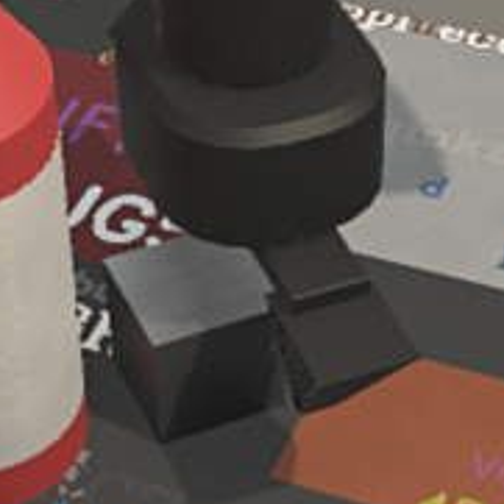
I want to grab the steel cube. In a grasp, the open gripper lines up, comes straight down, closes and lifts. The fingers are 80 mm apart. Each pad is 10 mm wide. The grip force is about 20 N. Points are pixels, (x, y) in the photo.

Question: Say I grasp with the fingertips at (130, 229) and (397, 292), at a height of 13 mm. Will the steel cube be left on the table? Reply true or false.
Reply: true
